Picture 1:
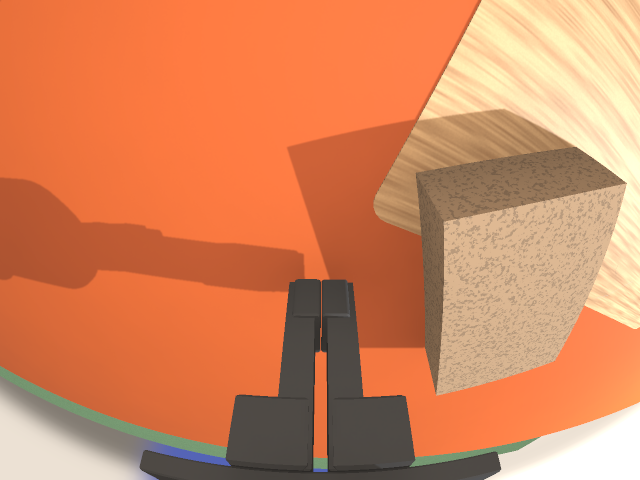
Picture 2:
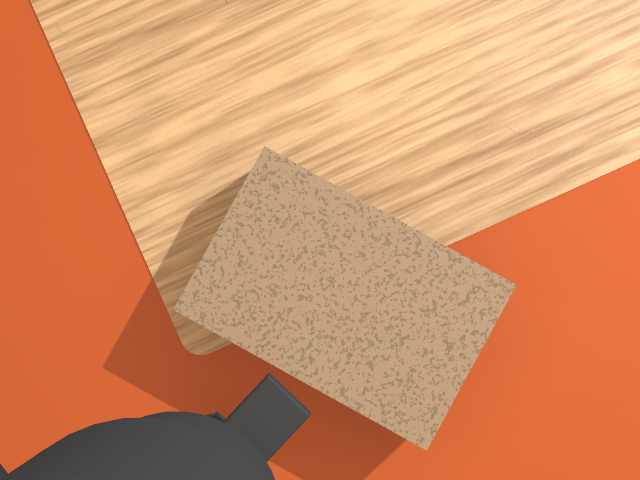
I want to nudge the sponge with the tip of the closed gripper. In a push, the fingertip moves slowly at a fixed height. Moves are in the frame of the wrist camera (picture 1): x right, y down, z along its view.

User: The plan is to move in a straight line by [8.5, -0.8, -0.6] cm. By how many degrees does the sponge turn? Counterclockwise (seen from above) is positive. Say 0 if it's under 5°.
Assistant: -17
